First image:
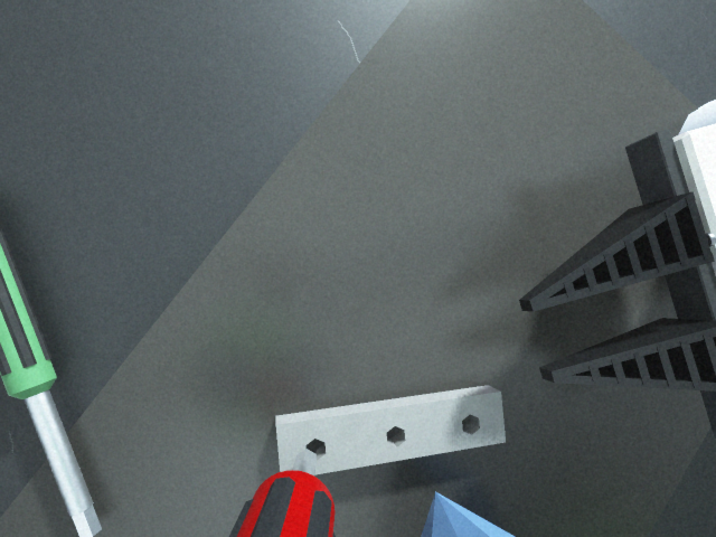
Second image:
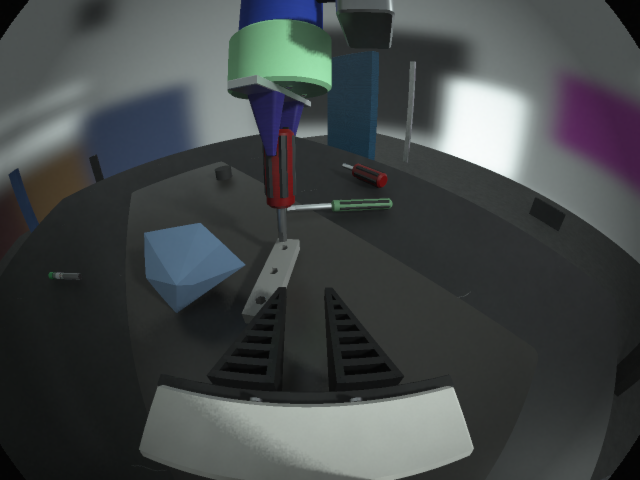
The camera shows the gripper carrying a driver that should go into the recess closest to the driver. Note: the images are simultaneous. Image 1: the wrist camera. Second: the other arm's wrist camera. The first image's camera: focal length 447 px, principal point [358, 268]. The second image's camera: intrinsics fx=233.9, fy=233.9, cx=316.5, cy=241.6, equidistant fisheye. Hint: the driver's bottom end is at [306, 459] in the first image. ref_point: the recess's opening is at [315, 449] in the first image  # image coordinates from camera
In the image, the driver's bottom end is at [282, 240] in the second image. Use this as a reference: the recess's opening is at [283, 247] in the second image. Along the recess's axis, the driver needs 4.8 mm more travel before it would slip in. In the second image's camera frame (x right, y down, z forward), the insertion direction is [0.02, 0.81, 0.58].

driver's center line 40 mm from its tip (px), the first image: [290, 520]
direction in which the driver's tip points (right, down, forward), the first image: [0.00, 0.00, 1.00]
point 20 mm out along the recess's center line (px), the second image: [281, 228]
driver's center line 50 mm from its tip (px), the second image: [280, 186]
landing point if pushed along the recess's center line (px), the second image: [283, 245]
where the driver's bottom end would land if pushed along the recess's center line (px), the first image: [306, 454]
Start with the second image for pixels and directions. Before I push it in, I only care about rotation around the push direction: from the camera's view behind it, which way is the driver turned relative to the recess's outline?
Clockwise
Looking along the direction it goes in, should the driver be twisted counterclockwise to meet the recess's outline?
Yes.
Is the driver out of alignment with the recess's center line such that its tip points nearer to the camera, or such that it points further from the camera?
nearer
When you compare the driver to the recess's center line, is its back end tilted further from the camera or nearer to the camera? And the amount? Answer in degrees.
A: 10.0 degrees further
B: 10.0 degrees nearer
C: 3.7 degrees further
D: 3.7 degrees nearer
A
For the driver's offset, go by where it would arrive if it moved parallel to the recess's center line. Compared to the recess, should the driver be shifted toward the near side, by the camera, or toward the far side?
Toward the near side, 4 mm.
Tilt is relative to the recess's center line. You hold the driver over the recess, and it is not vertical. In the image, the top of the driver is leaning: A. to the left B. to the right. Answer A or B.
B
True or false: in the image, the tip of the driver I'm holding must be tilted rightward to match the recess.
True
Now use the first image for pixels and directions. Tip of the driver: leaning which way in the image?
Right
